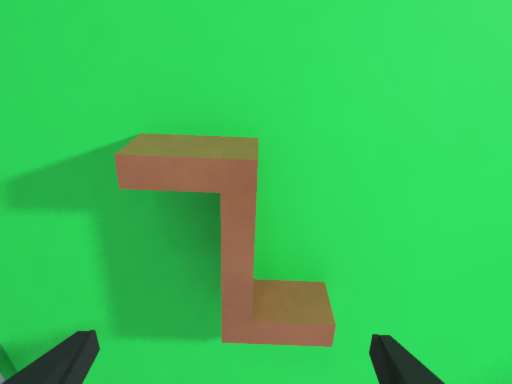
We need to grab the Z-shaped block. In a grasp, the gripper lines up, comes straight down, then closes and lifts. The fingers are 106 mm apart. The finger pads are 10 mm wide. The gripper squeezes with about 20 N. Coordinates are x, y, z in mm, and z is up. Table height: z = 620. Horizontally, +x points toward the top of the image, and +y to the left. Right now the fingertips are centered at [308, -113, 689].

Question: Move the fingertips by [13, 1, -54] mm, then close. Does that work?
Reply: Yes.
